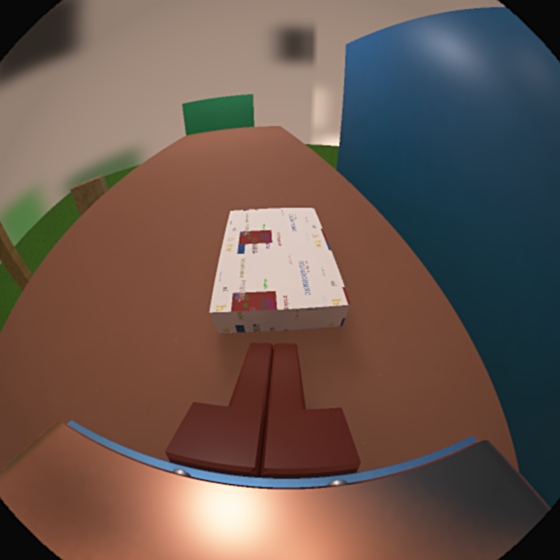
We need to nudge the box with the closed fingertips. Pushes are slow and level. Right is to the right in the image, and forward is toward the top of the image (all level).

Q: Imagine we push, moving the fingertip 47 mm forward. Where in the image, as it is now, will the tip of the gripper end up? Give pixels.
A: [275, 296]

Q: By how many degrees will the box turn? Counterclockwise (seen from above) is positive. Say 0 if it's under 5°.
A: 0
